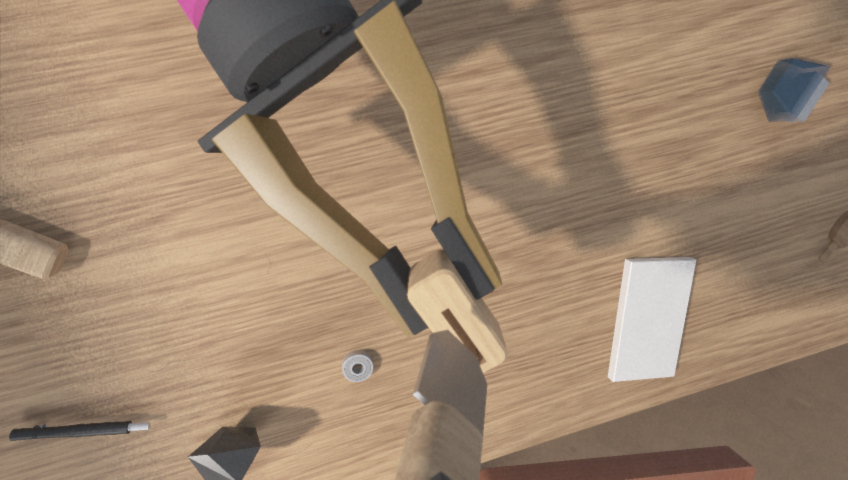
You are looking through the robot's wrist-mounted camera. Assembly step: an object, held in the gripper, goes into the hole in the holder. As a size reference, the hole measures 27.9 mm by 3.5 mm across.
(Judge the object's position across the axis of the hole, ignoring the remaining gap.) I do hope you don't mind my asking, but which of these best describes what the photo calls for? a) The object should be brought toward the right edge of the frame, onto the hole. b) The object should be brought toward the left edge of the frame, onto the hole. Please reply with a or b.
a

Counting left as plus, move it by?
-1.3 mm

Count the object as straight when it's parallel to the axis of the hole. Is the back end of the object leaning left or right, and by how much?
Left, 12°

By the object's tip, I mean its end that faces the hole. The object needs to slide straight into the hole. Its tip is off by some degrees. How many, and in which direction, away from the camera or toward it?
5 degrees, toward the camera.

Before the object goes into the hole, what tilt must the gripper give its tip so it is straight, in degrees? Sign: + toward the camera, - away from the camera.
-5°

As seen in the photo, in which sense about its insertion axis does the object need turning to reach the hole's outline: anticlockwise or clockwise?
clockwise

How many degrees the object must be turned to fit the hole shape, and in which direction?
11° clockwise

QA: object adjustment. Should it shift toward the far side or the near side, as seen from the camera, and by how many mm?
Far side, 5.5 mm

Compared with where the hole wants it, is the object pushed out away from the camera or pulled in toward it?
Pulled in

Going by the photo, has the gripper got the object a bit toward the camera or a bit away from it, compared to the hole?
A bit toward the camera, 5.5 mm.
